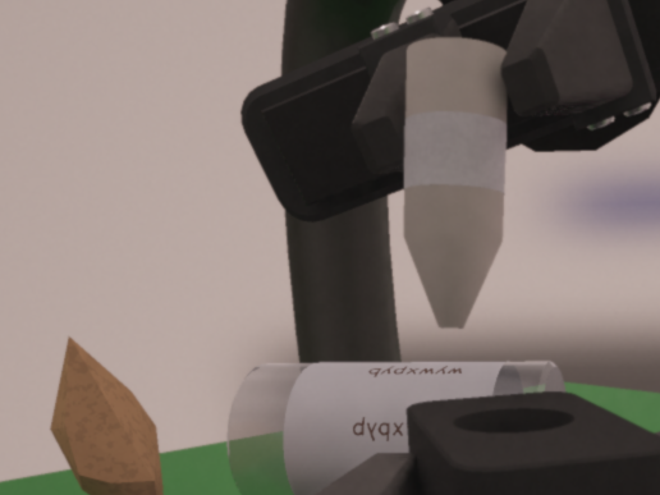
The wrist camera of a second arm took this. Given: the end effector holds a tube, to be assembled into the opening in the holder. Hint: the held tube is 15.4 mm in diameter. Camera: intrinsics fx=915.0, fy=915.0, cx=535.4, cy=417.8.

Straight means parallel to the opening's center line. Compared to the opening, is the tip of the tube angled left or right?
Left.
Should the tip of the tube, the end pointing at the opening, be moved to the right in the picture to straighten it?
Yes
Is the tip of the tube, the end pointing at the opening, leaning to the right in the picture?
No
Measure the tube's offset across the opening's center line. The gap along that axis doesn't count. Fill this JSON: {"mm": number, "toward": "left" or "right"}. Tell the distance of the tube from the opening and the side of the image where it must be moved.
{"mm": 8.7, "toward": "right"}
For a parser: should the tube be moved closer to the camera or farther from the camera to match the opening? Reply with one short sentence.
It should be moved closer to the camera.
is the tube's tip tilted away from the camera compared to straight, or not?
no
